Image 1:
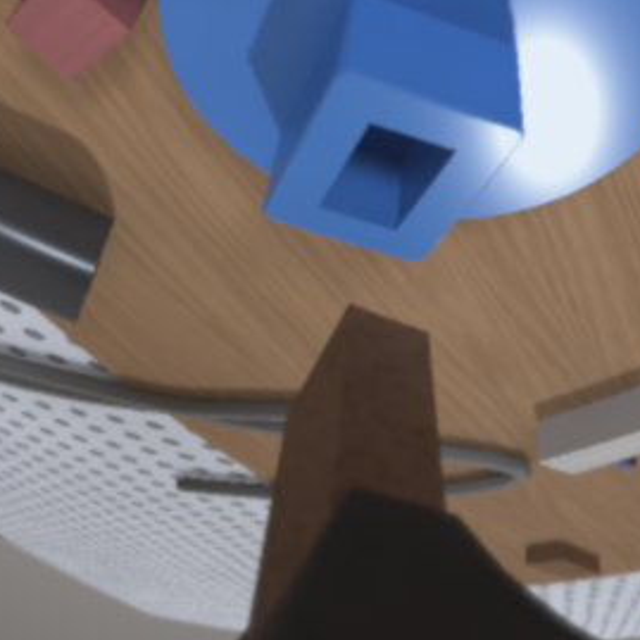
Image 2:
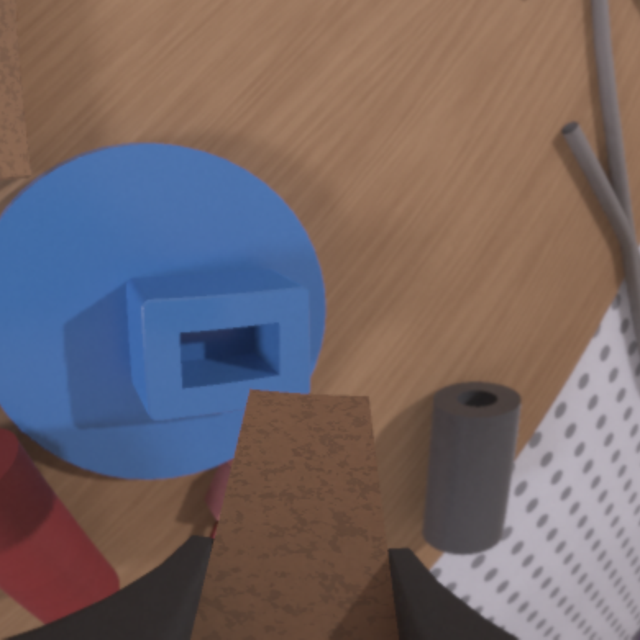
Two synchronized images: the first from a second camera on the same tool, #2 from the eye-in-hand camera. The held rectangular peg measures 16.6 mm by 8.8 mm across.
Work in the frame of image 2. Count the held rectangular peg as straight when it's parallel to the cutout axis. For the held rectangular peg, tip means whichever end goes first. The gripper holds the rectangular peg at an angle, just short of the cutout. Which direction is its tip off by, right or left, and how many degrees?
Right, 29 degrees

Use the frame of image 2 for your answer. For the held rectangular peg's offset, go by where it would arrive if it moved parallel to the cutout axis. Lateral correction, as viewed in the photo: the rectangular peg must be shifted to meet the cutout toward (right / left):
Left

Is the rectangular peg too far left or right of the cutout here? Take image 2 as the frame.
right

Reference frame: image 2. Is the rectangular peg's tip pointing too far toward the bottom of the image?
No

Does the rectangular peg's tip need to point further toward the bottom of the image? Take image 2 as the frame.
Yes

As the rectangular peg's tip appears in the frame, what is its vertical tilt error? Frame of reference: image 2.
Tip tilted up
